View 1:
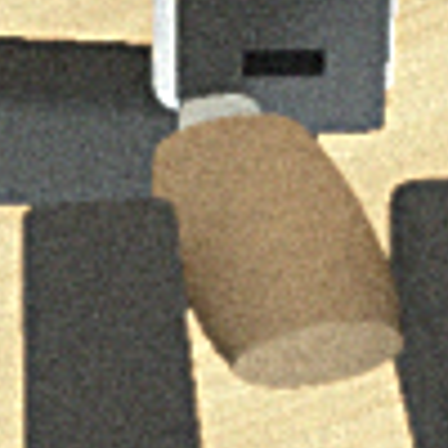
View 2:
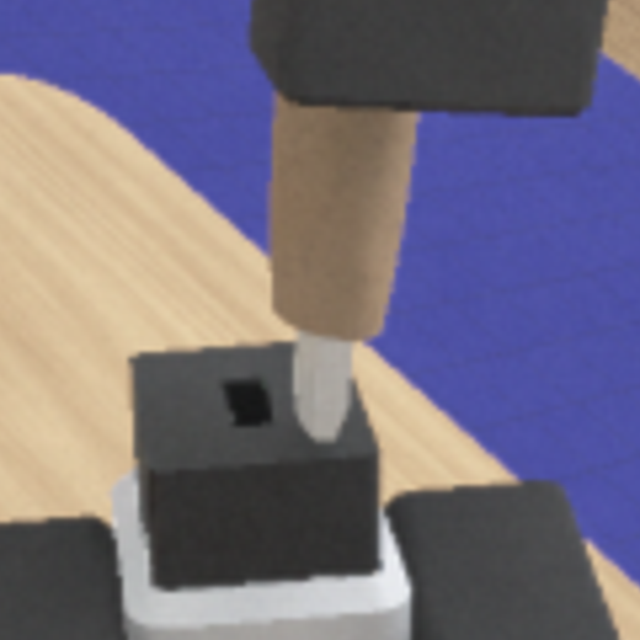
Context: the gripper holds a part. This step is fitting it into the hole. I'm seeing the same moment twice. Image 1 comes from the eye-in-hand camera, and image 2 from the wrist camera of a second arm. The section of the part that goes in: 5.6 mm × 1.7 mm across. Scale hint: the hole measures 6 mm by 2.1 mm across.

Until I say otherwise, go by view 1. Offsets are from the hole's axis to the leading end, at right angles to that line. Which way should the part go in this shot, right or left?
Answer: It should go right.

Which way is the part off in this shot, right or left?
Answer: It's off to the left.

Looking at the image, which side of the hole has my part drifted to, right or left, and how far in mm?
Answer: Left, 5.7 mm

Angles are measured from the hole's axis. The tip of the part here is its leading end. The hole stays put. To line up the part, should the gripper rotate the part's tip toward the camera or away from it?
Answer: Rotate the tip 9° away from the camera.

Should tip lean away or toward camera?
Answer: away

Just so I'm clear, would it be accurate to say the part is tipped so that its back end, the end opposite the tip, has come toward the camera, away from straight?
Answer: No

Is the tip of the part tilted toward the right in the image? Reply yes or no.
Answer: no

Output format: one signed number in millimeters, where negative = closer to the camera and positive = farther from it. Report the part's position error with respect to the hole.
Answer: 2.0

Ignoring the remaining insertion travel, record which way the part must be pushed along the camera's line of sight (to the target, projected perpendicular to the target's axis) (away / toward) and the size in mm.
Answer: Toward, 2.0 mm

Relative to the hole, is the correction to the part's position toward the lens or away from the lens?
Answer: Toward the lens
